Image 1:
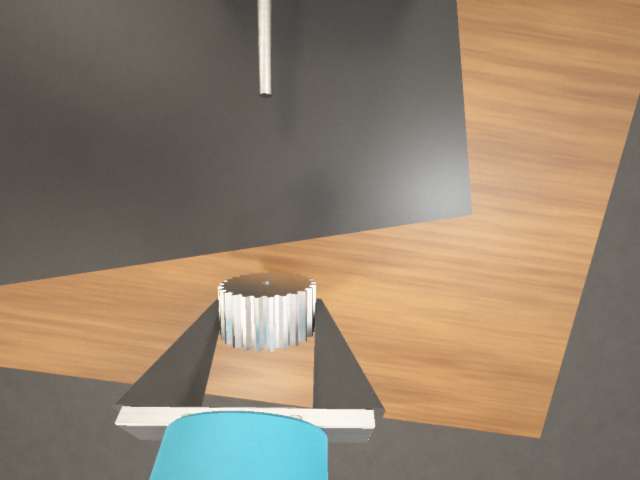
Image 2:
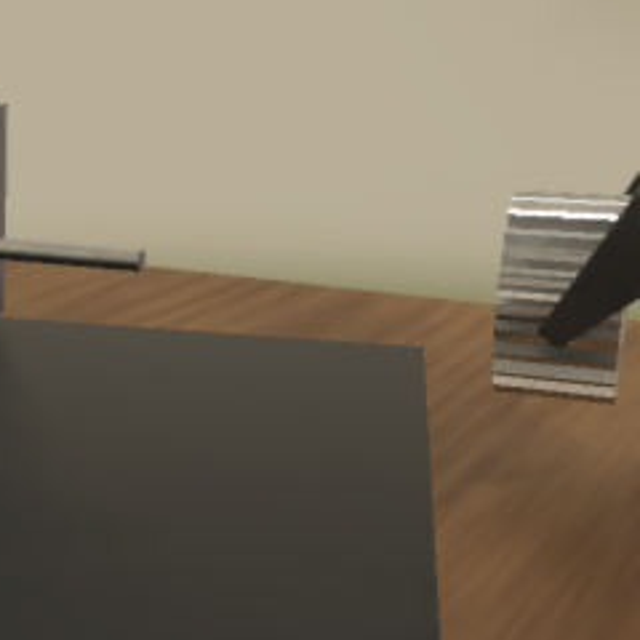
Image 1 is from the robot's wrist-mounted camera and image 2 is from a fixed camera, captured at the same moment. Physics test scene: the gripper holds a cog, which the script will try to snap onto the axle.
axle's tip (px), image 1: (265, 95)
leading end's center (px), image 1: (268, 282)
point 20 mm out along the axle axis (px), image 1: (266, 143)
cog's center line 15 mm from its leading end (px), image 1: (268, 313)
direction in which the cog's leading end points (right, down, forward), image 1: [0.01, -0.99, -0.15]
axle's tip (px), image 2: (141, 260)
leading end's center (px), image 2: (507, 291)
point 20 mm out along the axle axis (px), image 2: (221, 267)
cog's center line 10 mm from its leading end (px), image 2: (557, 295)
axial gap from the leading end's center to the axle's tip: 83.2 mm
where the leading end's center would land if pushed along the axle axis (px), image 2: (141, 260)
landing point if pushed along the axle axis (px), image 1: (265, 95)
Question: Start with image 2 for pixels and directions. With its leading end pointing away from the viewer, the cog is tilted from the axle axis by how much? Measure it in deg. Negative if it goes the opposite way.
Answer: 0
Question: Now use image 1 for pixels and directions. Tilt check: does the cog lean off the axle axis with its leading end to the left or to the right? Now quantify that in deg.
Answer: 0 degrees
